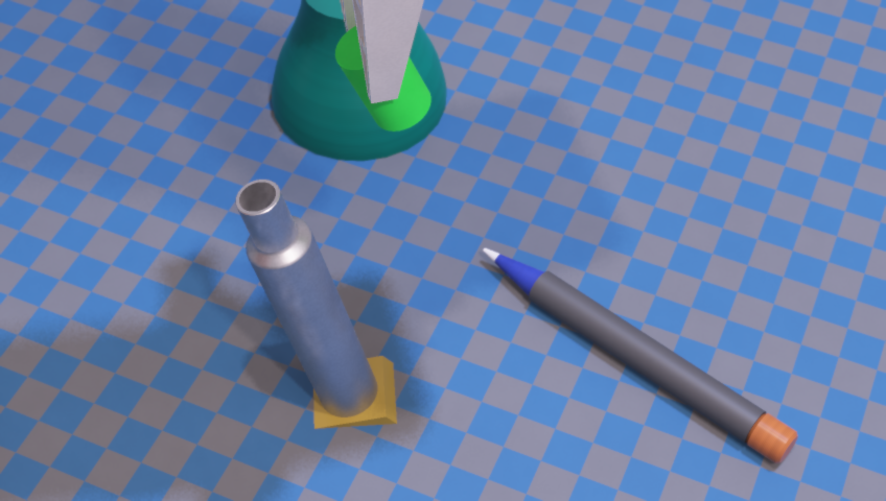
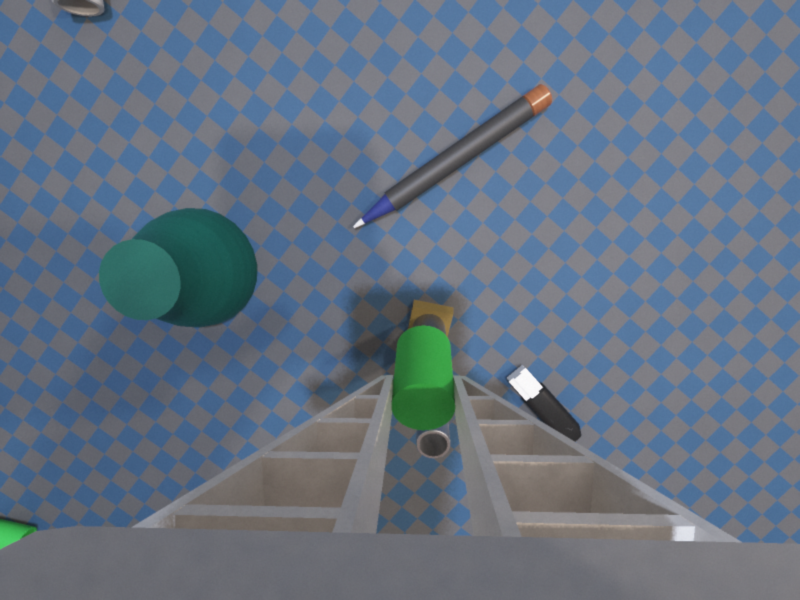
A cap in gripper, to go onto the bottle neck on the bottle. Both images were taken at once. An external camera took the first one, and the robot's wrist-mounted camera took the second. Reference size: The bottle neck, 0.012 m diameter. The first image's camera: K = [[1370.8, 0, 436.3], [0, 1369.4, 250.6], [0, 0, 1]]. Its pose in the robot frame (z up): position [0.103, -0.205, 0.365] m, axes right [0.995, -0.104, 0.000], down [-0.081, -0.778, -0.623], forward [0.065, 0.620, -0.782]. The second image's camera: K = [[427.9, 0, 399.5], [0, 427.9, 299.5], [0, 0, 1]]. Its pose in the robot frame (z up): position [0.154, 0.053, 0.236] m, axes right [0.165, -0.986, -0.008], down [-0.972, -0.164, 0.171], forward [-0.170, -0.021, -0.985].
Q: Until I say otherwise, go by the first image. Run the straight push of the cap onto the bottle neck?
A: No. Tilt the cap's tail end 10° to the right, pivoting on its leading end. Shift the cap 43 mm to the left and 2 mm nearer to the camera. Then push it straight on.

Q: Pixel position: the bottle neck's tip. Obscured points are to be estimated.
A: (257, 196)

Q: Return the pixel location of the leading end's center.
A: (402, 107)

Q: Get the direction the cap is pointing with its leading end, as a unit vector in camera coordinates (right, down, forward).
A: [0.36, 0.54, 0.76]

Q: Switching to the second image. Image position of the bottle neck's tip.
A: (433, 444)

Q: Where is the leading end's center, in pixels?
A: (423, 347)

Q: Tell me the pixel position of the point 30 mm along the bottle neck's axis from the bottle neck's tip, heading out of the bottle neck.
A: (436, 515)

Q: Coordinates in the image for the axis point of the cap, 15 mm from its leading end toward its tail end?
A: (423, 381)

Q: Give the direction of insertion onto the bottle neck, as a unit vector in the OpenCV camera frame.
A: [0.05, -0.36, 0.93]

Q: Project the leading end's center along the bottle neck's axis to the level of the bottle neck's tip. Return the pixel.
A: (423, 333)

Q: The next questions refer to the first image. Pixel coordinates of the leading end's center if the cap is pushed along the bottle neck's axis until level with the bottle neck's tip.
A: (410, 132)

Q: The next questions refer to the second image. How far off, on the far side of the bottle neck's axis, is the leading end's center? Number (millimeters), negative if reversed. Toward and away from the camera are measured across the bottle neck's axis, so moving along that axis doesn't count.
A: -43
